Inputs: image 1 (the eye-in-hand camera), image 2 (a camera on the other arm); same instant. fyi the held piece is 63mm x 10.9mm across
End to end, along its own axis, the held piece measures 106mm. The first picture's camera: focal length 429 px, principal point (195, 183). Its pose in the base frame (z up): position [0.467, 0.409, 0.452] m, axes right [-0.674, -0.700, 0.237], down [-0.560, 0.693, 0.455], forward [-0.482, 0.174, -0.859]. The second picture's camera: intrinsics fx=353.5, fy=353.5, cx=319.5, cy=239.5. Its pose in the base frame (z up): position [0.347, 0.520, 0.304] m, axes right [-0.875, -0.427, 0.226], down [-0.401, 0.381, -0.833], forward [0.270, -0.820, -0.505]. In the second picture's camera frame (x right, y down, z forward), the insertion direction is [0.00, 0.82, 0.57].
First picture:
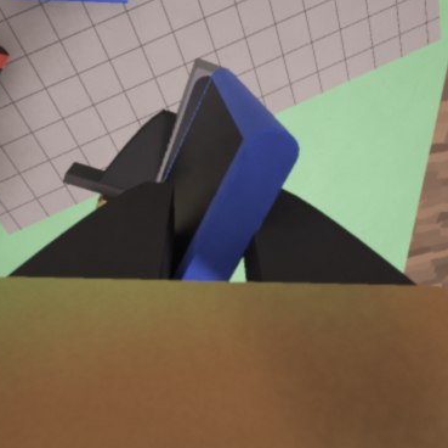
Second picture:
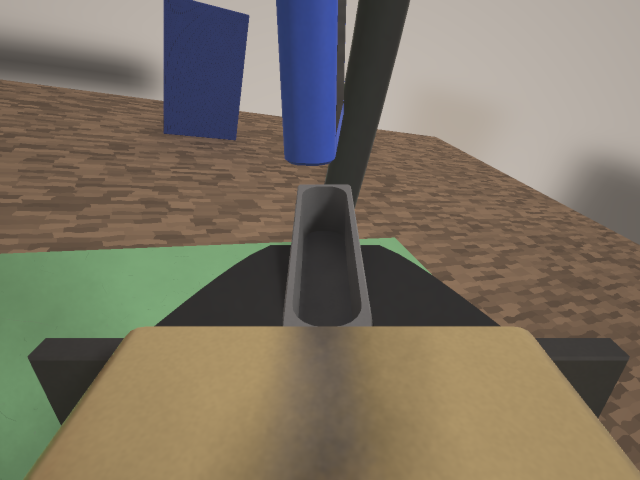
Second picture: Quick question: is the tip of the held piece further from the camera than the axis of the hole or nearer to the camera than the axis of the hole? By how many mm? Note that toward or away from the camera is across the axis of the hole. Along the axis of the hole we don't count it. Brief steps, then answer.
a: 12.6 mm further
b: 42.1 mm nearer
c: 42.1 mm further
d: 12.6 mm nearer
The second picture: tip at (320, 133), hole at (325, 237)
The first picture: tip at (197, 136), hole at (190, 140)
Let g be the gap along the axis, d the offset away from the second picture's camera, and s the offset to the right in the second picture
s ≈ -1.5 mm
In the second picture it looks 29.4 mm out along the axis: 0.83 g + 0.56 d = 29.4
In the first picture it looks -1.8 mm out along the axis: 0.36 g - 0.88 d + 0.3 s = -1.8
Solving: g = 26.9 mm, d = 12.6 mm
Answer: a
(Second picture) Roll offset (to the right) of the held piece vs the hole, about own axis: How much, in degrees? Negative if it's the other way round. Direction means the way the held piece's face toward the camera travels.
-5
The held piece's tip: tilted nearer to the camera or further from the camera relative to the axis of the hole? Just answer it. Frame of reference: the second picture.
nearer
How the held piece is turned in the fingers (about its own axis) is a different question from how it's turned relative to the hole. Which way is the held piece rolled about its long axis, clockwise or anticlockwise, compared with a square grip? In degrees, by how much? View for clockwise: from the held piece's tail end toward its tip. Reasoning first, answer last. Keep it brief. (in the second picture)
Across its tip, its midline runs from (304, 132) to (337, 133)
Square in the fingers, that would run from (304, 134) to (336, 131)
So it's rolled about 24° clockwise
Answer: clockwise, 24 degrees
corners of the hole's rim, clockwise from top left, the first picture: (198, 71), (229, 83), (184, 199), (156, 190)
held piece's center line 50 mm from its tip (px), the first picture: (202, 174)
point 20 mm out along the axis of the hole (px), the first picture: (190, 155)
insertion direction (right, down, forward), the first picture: [0.00, -0.45, 0.89]
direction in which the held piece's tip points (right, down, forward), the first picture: [-0.03, -0.36, 0.93]
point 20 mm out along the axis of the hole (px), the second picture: (326, 175)
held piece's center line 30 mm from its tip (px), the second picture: (320, 5)
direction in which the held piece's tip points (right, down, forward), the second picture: [0.00, 0.88, 0.48]
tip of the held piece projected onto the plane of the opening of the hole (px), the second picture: (320, 215)
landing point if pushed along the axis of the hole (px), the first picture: (196, 117)
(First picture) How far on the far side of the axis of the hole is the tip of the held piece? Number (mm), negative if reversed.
-12.3
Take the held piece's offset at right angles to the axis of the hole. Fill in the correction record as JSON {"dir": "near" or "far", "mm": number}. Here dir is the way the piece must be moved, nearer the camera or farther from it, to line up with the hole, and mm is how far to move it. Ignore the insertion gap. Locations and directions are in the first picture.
{"dir": "far", "mm": 12.3}
